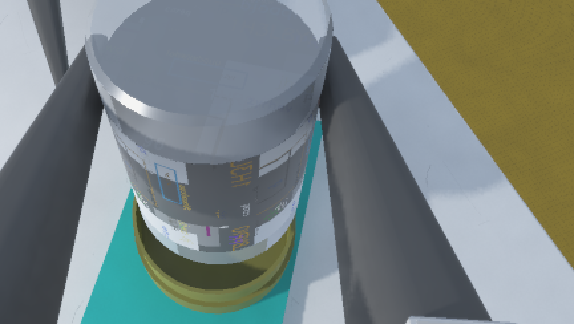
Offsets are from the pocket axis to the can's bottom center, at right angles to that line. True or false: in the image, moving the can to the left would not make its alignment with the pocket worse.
True
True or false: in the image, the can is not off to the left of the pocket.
True
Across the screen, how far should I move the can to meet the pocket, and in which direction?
2 mm to the left
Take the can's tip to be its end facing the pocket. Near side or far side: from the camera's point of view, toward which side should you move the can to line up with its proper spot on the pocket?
Near side
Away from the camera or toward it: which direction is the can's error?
Away from the camera.
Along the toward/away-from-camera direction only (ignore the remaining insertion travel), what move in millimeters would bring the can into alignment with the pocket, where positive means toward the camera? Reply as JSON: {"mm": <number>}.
{"mm": 3}
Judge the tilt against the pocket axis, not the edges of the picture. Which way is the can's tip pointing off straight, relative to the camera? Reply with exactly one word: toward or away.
toward
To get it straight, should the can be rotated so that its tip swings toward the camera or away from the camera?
Away from the camera
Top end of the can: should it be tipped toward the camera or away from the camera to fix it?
toward
